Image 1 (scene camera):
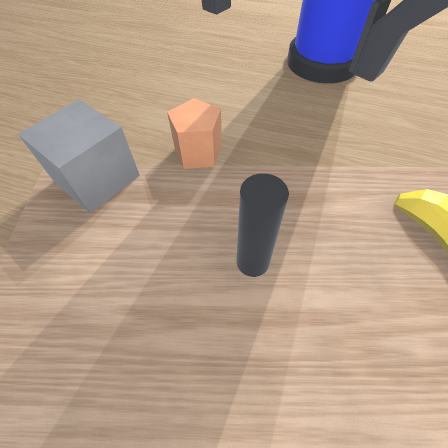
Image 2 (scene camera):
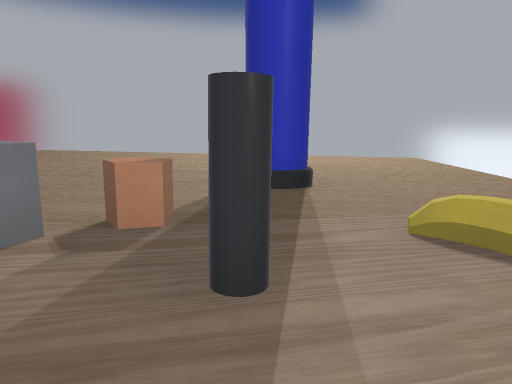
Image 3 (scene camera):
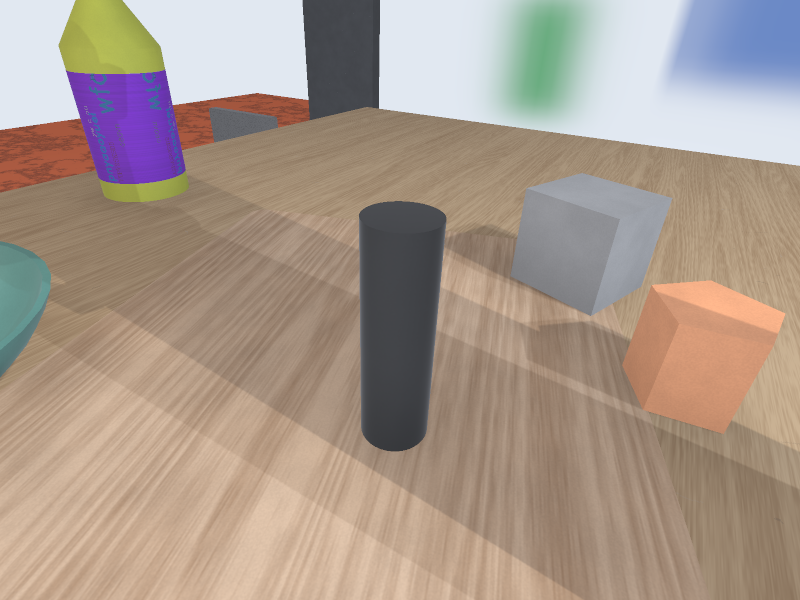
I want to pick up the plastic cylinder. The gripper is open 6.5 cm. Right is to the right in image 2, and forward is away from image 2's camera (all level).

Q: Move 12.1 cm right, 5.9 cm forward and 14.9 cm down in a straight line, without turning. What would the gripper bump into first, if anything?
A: The banana
